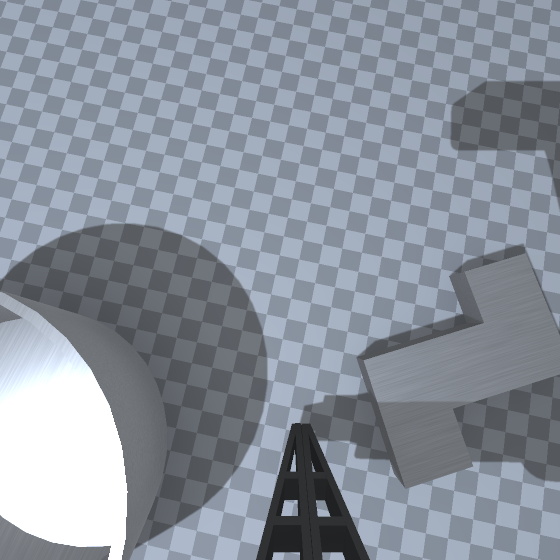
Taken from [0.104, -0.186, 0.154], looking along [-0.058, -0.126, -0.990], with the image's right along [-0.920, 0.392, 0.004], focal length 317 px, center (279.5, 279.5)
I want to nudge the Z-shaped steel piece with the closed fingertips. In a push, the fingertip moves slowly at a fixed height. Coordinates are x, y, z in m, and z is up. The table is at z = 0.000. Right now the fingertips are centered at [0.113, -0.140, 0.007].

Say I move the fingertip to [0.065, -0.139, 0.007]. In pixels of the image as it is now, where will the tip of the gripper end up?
[399, 388]

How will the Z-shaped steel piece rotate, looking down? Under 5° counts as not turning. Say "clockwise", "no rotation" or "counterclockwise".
no rotation

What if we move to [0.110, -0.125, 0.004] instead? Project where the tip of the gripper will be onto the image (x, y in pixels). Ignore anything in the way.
[319, 457]
